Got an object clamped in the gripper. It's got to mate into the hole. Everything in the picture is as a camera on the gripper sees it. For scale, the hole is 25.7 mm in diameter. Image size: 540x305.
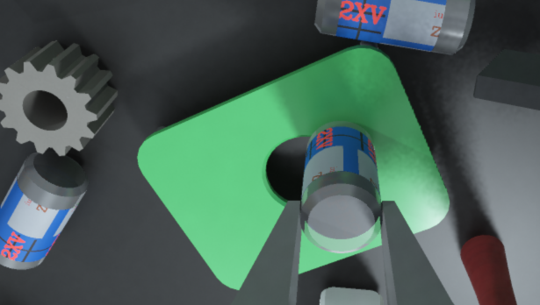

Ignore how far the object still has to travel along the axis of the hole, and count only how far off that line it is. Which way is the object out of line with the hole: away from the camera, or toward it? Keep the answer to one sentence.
It is out of line toward the camera.

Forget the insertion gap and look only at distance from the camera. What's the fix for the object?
Move it away from the camera.

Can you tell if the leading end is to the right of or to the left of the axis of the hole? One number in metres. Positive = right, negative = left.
0.0098

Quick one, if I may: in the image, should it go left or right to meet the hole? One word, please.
left

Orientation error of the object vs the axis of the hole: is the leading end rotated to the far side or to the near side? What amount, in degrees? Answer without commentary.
far side, 1°

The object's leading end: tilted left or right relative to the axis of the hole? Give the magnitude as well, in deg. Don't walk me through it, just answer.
left, 1°
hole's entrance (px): [306, 175]
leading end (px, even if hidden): [340, 149]
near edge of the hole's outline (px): [308, 138]
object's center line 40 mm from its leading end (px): [341, 222]
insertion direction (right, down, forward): [0.02, -0.53, 0.85]
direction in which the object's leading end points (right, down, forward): [0.00, -0.51, 0.86]

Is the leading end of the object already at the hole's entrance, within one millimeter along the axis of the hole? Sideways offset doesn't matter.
yes
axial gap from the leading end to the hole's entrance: 0.0004 m
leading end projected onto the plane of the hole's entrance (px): [340, 148]
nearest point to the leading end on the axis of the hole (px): [306, 175]
